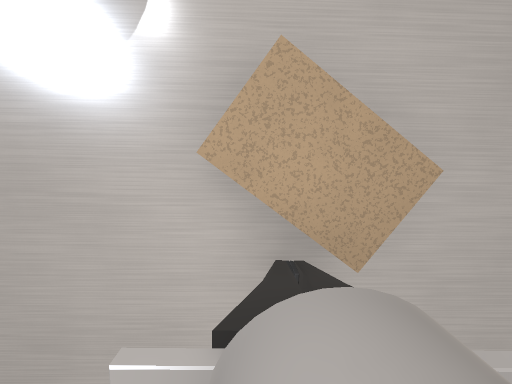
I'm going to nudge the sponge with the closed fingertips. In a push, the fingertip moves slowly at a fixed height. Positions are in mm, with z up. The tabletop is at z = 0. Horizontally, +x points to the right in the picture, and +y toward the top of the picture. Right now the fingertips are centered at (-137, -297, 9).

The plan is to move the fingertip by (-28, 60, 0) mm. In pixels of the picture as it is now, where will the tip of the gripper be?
(236, 162)

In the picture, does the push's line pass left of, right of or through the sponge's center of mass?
Left of it

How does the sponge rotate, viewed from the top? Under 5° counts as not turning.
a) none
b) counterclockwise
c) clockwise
c
